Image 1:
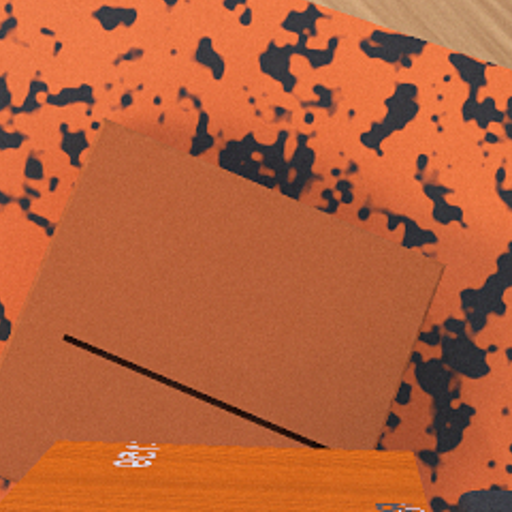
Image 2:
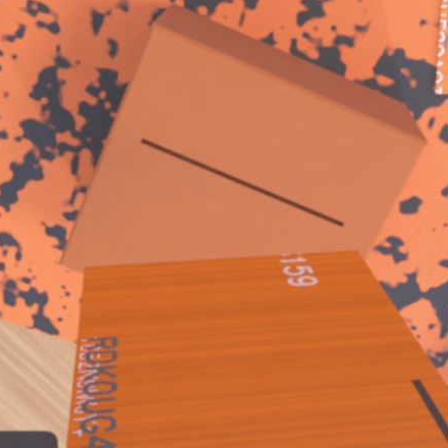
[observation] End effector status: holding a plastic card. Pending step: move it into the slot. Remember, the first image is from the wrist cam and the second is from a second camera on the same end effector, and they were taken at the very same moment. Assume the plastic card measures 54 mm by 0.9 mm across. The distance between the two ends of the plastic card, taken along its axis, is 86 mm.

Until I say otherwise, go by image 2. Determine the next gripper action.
Tilt the plastic card's tail end 11° left, pivoting on its tip. Twist it 23° clockwise, as seen from its tail end. Move the plastic card 2 mm right and 1 mm toward the camera. Then slide it straight in.
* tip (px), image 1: (231, 448)
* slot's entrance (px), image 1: (197, 394)
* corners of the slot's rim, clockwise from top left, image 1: (70, 336), (326, 446), (324, 453), (67, 342)
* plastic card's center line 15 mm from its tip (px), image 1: (222, 475)
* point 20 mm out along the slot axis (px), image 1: (206, 419)
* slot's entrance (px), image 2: (243, 183)
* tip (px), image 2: (223, 260)
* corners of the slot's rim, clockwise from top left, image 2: (146, 139), (340, 221), (338, 225), (144, 144)
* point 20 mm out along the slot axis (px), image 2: (239, 213)
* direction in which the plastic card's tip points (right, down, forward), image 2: [-0.14, -0.30, 0.94]
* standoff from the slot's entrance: 43 mm
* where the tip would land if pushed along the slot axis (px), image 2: (235, 186)
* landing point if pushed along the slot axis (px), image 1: (207, 389)
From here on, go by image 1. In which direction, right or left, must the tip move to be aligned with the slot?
left
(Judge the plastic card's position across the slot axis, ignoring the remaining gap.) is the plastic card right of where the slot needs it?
yes
